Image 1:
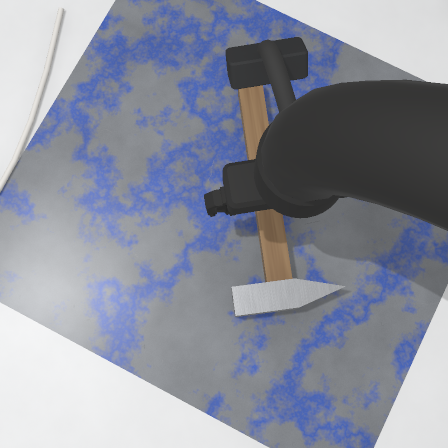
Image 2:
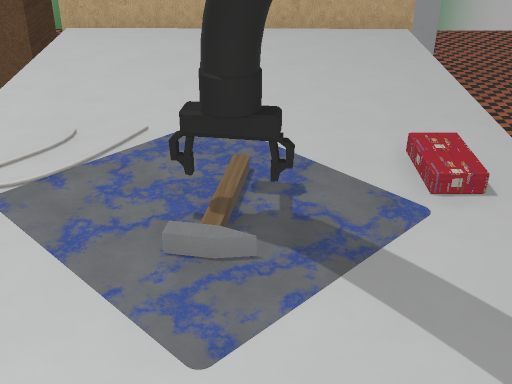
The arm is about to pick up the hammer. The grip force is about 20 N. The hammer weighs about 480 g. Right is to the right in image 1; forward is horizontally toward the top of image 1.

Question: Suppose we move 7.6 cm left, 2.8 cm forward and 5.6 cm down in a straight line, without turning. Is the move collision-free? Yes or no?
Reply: No
